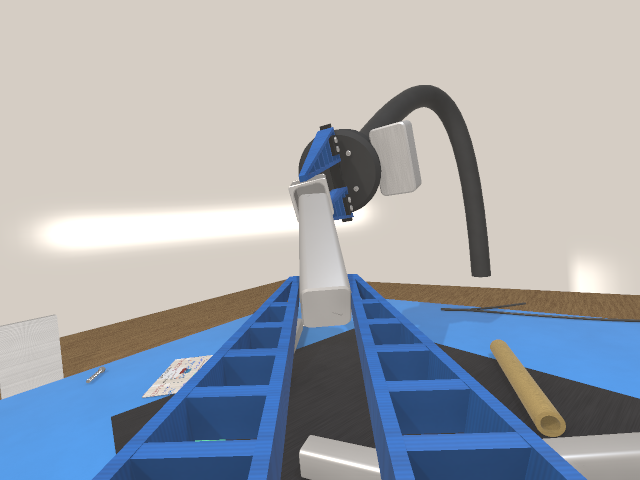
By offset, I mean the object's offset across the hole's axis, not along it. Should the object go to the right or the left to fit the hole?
It should go to the left.

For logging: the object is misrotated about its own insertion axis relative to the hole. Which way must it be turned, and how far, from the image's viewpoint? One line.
counterclockwise 11 degrees

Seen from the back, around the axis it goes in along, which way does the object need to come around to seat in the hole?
Counterclockwise

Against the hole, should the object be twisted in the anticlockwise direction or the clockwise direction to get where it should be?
anticlockwise

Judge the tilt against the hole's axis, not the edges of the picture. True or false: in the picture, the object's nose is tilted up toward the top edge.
True

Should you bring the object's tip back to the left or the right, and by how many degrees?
The right, 4°

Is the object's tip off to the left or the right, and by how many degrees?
The left, 4°

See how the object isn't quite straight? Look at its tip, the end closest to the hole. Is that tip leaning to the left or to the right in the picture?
Left
